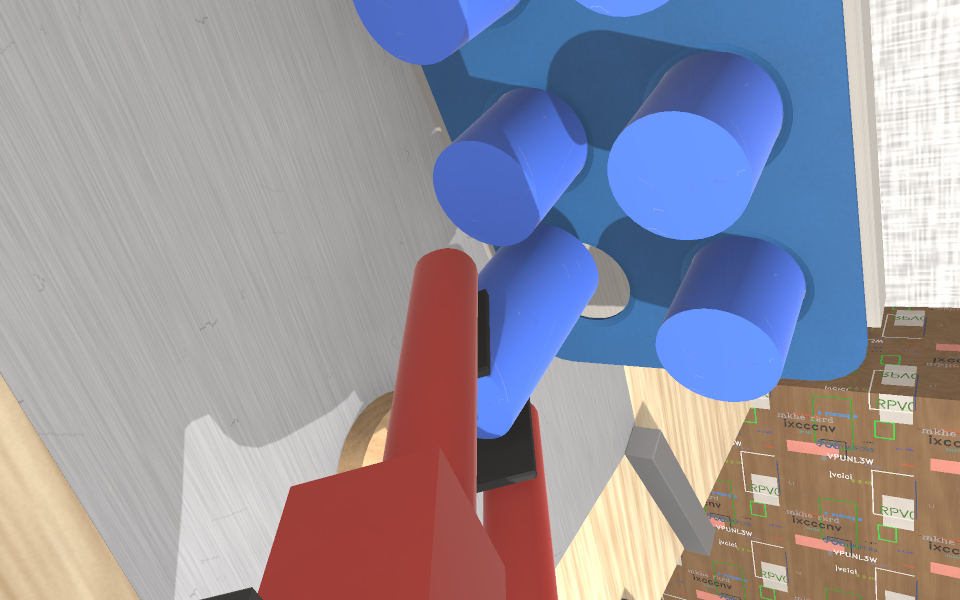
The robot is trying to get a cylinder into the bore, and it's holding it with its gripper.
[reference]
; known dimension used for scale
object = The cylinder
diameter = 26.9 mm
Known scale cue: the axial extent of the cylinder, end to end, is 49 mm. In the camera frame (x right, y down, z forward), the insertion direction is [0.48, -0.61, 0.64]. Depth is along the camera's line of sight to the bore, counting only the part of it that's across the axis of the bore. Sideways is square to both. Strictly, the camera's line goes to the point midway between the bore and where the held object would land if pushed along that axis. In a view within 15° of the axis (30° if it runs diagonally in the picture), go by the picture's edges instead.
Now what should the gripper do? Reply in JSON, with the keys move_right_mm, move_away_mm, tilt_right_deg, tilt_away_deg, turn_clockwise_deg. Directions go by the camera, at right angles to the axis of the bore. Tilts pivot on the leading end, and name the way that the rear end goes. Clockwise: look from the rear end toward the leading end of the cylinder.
{"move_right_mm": 9.8, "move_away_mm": 8.0, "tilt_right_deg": 0, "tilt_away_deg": 0, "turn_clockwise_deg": 0}
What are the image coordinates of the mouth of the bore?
[582, 284]
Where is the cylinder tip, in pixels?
[550, 266]
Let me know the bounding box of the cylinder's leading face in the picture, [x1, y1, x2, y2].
[505, 223, 598, 306]
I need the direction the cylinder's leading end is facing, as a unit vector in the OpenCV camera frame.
[0.48, -0.61, 0.63]
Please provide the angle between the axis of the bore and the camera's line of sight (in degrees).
44°
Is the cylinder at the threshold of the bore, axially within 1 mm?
No
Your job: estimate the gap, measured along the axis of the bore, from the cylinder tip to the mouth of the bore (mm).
9.3 mm
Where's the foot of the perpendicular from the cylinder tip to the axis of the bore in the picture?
[569, 304]
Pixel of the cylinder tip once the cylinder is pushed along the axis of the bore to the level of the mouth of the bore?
[564, 247]
